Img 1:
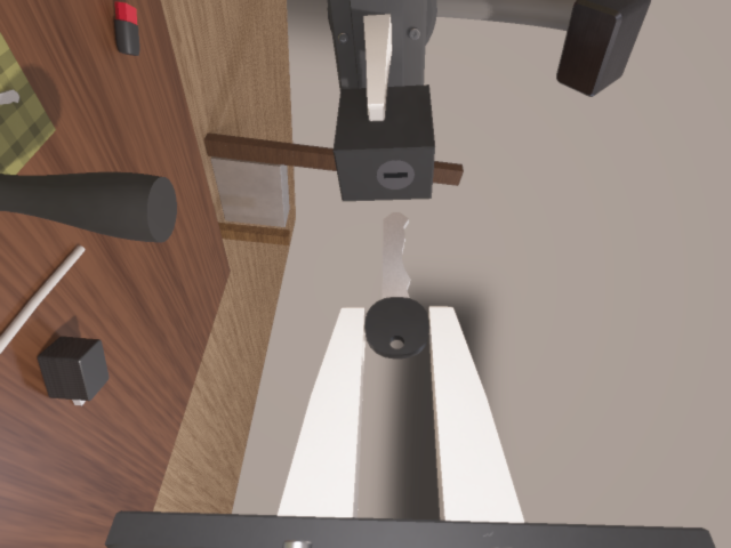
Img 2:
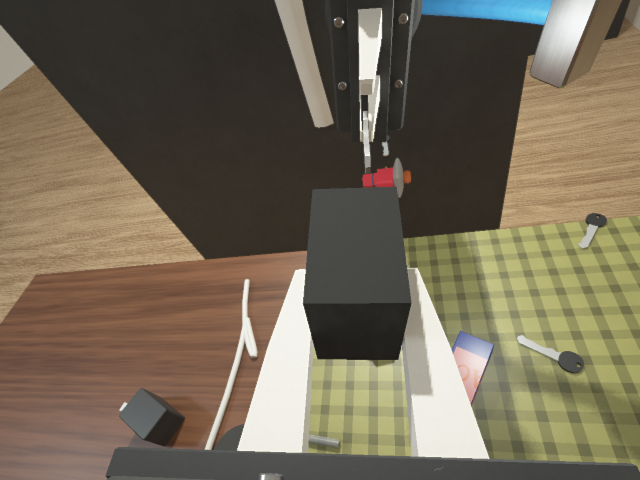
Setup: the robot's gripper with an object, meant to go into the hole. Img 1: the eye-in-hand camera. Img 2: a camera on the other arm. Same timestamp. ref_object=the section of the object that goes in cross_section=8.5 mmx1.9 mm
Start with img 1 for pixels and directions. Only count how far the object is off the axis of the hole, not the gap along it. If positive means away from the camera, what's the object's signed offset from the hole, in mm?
-4.5 mm
